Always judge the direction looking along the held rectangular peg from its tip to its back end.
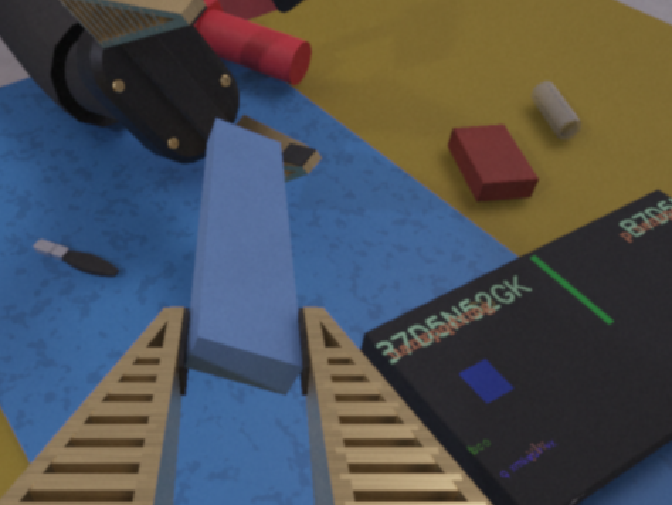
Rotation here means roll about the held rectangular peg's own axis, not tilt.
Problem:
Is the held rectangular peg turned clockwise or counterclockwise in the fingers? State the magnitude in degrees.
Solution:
counterclockwise, 21°
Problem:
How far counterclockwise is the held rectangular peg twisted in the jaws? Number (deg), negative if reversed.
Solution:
21
